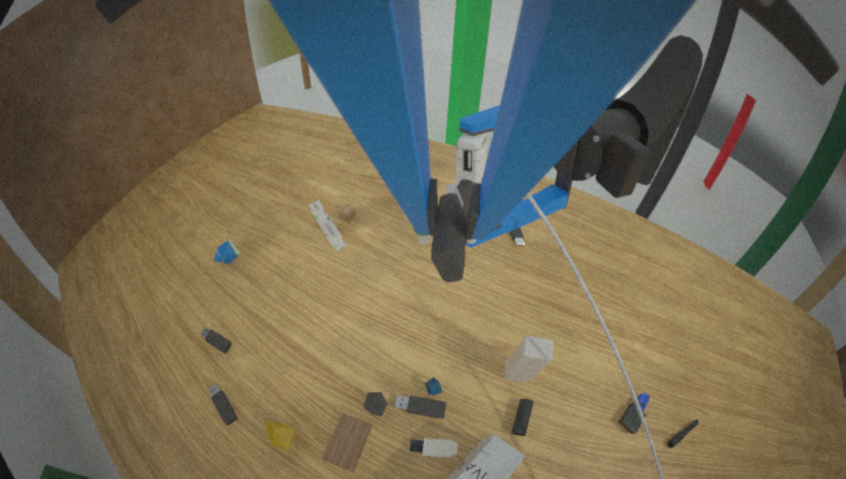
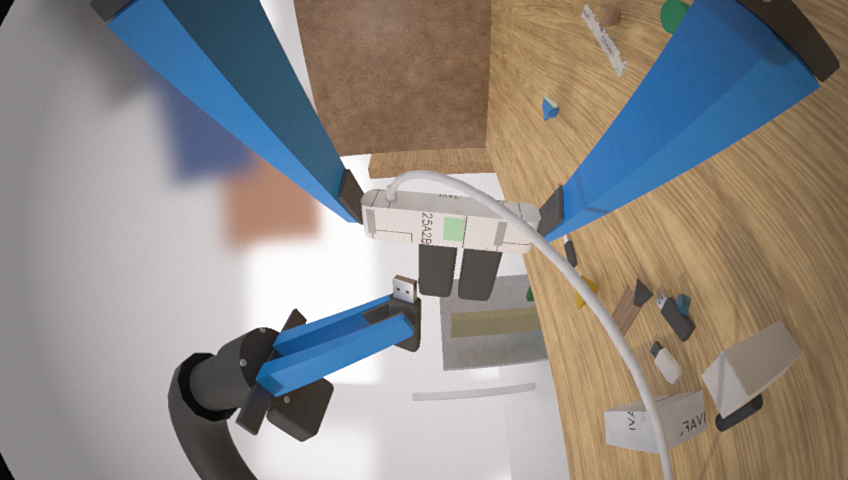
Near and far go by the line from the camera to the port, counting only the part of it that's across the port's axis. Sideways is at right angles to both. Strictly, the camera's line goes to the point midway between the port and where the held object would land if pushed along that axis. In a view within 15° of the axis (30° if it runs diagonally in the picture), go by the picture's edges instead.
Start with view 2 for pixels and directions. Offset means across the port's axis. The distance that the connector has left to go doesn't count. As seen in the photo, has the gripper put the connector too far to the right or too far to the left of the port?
It has put it too far to the right.
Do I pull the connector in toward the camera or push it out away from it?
Push it out away from the camera, 2 mm.
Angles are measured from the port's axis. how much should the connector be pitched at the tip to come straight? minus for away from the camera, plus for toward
+14°
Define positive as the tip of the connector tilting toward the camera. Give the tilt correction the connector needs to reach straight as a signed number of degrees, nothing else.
14
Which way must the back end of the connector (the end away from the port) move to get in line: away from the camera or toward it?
Away from the camera
